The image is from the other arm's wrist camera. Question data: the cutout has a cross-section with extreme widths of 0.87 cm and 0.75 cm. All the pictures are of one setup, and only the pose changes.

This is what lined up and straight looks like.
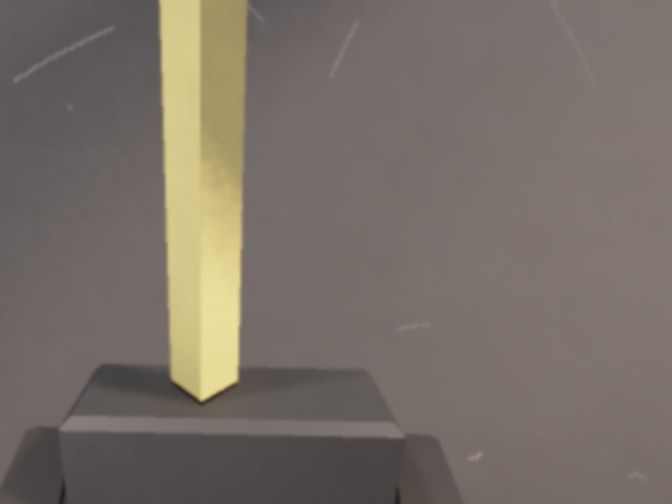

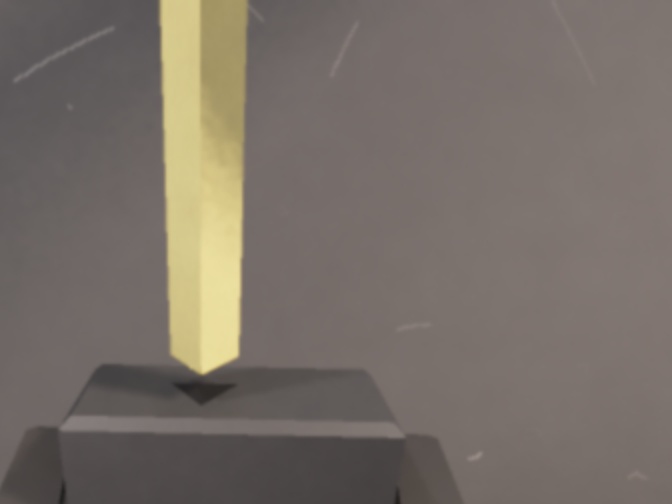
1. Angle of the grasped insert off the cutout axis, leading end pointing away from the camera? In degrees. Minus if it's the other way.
0
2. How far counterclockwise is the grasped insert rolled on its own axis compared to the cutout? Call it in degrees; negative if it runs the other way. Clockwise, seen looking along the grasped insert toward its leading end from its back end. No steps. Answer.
0
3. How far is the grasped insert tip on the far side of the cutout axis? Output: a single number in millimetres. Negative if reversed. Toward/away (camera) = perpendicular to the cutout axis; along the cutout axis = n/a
0.0
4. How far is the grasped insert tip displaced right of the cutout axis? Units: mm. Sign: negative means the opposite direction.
0.0
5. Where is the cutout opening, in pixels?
[203, 390]
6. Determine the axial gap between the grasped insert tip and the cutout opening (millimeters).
3.3 mm

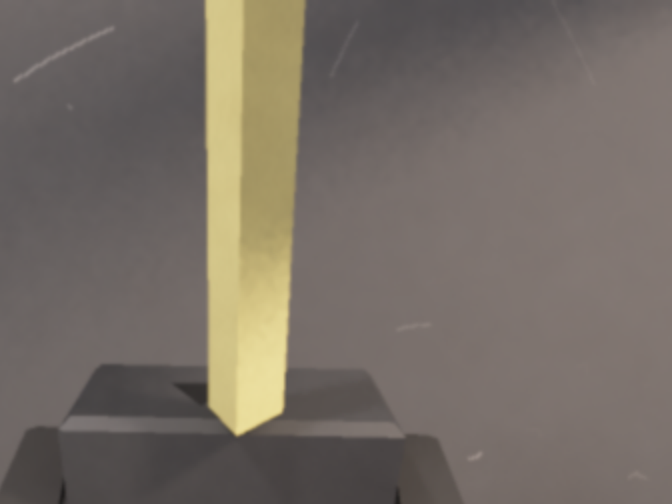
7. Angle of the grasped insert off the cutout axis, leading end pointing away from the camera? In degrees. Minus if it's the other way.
0
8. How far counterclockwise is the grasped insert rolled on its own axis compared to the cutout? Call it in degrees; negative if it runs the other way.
-8
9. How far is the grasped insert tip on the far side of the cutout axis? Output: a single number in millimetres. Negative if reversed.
-9.5
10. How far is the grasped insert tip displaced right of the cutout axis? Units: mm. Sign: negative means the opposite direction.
+4.6
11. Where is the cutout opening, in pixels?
[203, 390]
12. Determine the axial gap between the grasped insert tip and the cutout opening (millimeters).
0.2 mm

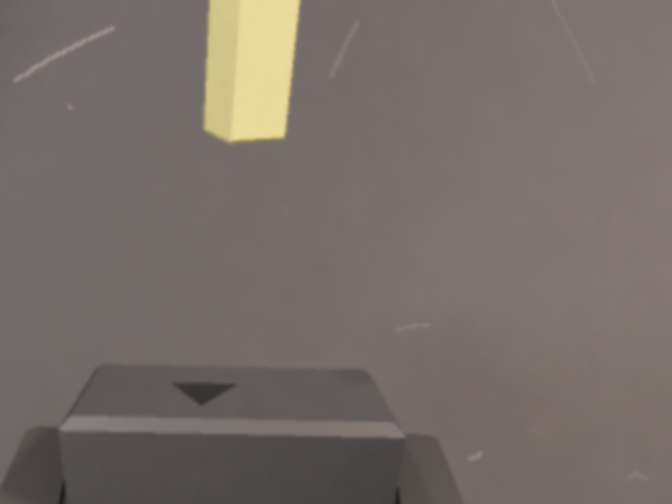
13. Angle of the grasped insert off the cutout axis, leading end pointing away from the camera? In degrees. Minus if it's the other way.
+6
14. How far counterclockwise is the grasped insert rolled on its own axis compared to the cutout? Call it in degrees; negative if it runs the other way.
-10
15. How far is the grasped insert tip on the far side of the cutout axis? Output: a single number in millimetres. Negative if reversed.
-1.5
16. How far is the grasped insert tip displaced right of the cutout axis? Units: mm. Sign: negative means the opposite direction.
+3.7
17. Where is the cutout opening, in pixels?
[203, 390]
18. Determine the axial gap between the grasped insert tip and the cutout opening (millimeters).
26.8 mm
